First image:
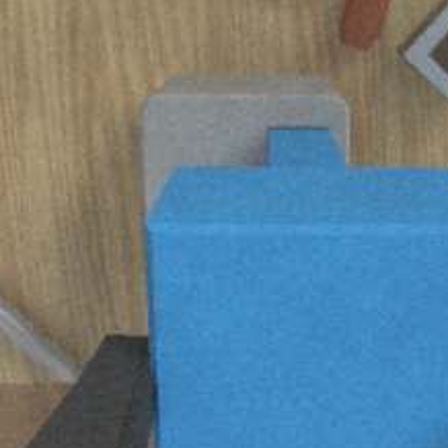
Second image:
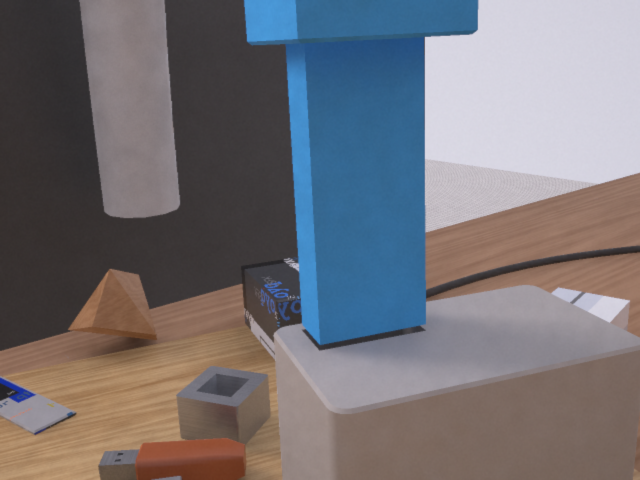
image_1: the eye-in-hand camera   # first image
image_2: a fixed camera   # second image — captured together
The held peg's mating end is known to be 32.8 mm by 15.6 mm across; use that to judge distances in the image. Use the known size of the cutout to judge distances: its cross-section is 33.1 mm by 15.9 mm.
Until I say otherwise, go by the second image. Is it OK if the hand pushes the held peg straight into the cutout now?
Yes. It's lined up and straight, so push it straight in.
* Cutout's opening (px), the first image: [297, 189]
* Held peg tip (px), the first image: [298, 191]
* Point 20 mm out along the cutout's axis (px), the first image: [300, 208]
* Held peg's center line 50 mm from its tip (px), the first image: [307, 248]
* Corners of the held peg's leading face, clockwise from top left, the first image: [268, 128], [329, 129], [326, 251], [268, 251]
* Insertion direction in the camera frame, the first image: [0.03, -0.20, 0.98]
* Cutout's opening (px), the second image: [363, 330]
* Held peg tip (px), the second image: [363, 324]
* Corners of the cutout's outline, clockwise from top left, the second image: [301, 329], [402, 311], [426, 330], [319, 350]
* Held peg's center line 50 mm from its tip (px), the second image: [357, 155]
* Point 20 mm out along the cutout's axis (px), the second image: [361, 265]
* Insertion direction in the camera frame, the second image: [0.04, 0.96, 0.28]
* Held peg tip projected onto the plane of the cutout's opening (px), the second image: [363, 330]
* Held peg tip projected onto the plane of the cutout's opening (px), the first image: [298, 189]
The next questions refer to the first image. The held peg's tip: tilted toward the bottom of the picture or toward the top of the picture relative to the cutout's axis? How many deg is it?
Down, 0.6 degrees
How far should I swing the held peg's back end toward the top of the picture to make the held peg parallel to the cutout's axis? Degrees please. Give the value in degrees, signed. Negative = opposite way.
-0.6
